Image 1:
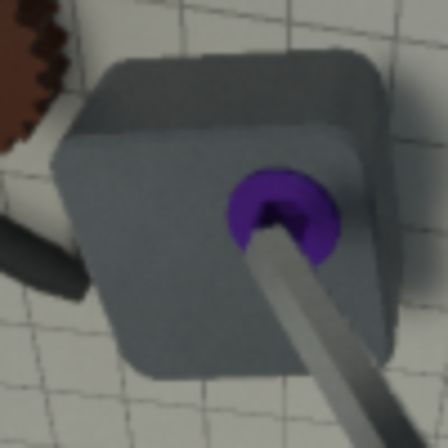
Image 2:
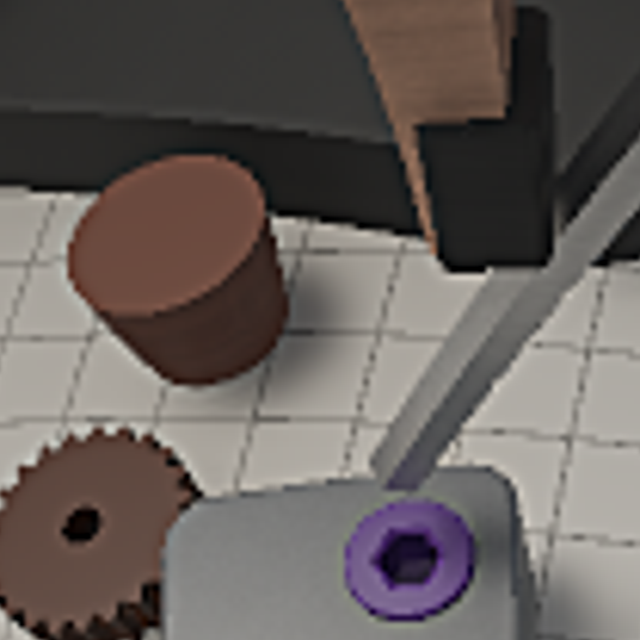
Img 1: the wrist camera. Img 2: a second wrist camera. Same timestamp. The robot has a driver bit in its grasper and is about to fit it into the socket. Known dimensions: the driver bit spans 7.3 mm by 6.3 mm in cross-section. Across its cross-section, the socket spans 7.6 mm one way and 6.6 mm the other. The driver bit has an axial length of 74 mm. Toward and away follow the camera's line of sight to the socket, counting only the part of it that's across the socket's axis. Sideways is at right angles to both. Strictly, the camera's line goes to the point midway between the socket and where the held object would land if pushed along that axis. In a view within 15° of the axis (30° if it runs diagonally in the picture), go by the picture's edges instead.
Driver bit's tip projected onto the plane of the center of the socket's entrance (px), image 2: (418, 519)

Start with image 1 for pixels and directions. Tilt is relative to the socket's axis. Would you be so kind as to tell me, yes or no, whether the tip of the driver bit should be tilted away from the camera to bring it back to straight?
No

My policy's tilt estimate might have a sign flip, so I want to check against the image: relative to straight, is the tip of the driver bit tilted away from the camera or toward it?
The tip is tilted away from the camera.
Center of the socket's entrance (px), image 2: (408, 556)
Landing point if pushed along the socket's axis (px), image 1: (285, 193)
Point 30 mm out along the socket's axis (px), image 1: (246, 358)
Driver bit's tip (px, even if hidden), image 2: (398, 467)
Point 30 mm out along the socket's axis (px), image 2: (358, 440)
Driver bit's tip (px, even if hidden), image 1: (270, 249)
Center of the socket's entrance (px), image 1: (283, 225)
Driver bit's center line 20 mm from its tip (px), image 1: (323, 334)

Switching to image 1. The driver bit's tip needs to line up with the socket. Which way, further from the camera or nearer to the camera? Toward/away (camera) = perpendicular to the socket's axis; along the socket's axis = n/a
Further

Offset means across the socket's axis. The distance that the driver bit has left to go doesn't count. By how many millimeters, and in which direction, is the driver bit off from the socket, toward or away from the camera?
5.0 mm toward the camera
